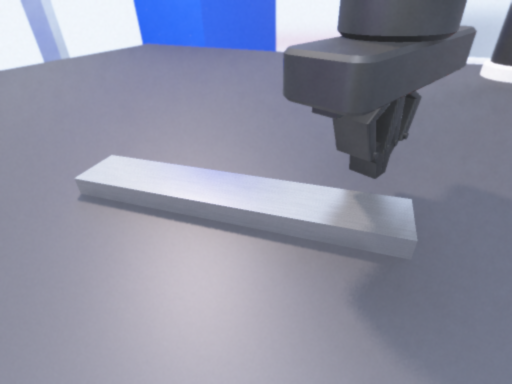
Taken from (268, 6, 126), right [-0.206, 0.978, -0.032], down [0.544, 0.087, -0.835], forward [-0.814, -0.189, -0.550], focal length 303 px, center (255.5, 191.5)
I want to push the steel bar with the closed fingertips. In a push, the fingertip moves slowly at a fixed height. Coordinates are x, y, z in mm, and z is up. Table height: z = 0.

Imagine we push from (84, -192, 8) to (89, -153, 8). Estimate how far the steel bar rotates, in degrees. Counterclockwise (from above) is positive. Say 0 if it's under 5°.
0
